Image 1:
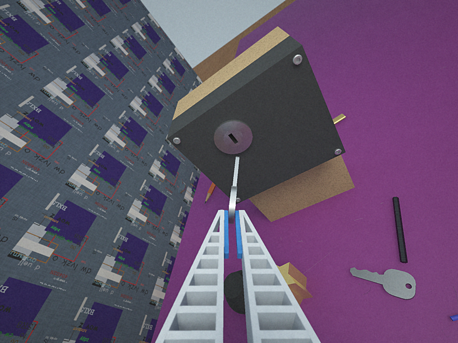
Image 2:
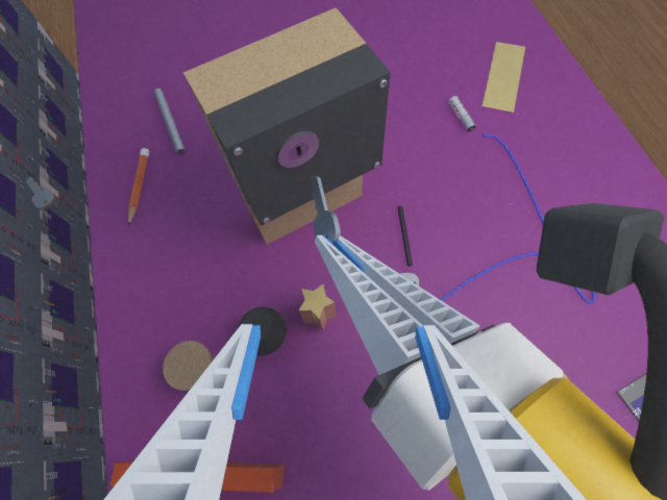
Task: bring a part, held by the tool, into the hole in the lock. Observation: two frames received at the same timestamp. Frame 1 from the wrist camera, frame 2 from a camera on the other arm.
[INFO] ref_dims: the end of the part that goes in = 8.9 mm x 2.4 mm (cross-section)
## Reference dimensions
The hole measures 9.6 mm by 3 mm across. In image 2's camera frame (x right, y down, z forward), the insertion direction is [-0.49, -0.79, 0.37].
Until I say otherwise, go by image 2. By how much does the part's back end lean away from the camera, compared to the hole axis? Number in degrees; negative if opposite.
5
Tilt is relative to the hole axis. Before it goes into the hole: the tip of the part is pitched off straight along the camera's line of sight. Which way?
Toward the lens
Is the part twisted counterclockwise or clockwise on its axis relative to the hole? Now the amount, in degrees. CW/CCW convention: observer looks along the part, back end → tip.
Clockwise, 36 degrees
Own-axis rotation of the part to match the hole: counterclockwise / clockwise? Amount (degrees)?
Counterclockwise, 36 degrees
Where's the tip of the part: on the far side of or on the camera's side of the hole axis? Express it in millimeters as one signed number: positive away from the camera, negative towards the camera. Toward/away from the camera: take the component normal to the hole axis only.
3.5
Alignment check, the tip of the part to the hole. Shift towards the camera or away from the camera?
Towards
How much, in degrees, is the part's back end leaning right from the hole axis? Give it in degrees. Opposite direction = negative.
-18
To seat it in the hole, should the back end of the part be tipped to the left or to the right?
right
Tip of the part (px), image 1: (237, 157)
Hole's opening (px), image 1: (233, 138)
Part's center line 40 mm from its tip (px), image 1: (232, 211)
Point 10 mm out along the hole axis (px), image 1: (234, 146)
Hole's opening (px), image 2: (298, 151)
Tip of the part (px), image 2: (313, 176)
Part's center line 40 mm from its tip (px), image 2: (327, 235)
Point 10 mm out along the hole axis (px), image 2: (306, 162)
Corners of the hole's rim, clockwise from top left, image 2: (295, 147), (300, 145), (301, 154), (297, 156)
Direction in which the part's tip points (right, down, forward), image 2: [-0.23, -0.94, 0.27]
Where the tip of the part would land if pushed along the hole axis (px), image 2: (299, 154)
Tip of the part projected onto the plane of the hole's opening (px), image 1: (235, 142)
